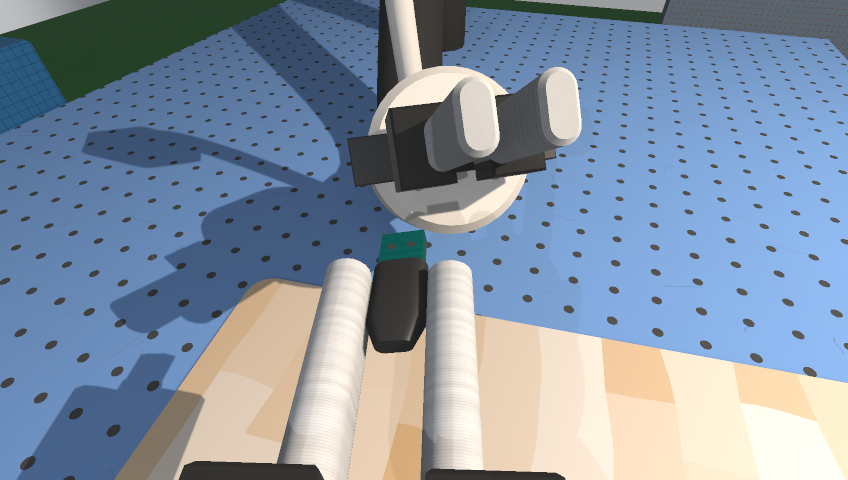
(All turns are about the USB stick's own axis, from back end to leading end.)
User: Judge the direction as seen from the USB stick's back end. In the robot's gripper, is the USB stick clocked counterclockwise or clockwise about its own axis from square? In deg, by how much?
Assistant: 10° counterclockwise
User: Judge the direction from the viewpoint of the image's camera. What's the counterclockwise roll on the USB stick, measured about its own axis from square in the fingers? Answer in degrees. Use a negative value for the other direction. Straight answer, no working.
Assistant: +10
